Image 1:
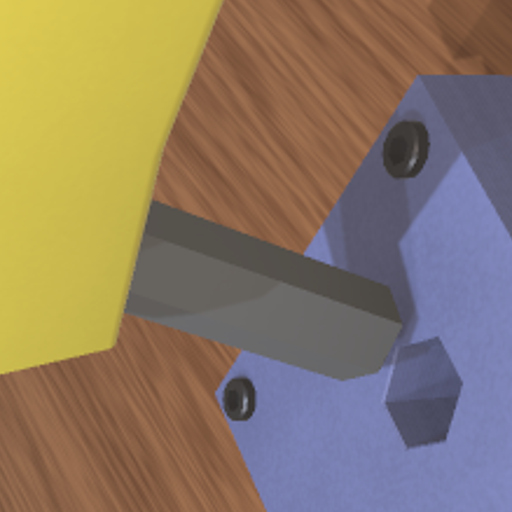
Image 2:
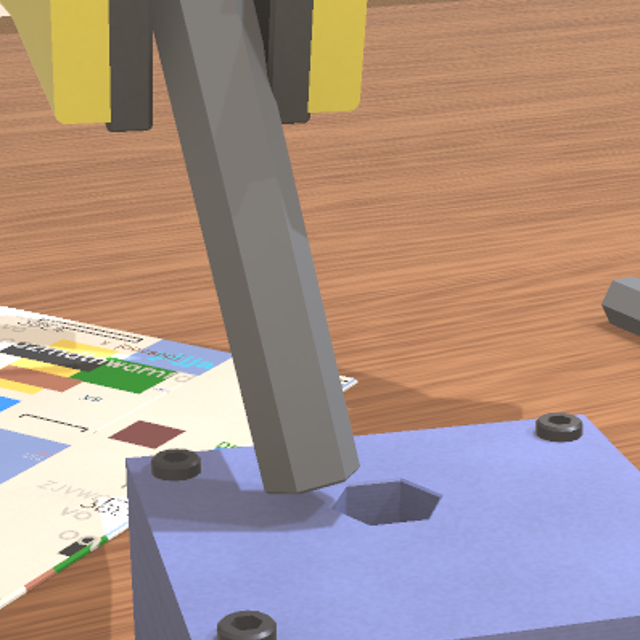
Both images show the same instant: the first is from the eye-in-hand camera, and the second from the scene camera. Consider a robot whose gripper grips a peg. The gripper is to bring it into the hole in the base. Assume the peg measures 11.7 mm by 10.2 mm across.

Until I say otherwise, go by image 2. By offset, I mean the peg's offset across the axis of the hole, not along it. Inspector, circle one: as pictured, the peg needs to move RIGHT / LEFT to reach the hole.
Right

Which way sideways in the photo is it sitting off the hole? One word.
left

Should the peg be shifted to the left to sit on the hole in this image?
No

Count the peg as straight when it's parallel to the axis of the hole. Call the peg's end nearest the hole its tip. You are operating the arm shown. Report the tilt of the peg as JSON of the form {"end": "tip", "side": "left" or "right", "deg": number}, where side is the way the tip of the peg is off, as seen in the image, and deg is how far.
{"end": "tip", "side": "right", "deg": 13}

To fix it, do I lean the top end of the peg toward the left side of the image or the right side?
Right side

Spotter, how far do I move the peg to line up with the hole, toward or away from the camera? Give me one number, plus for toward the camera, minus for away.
-2.1 mm

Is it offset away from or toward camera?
Toward

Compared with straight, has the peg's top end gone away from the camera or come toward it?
Away
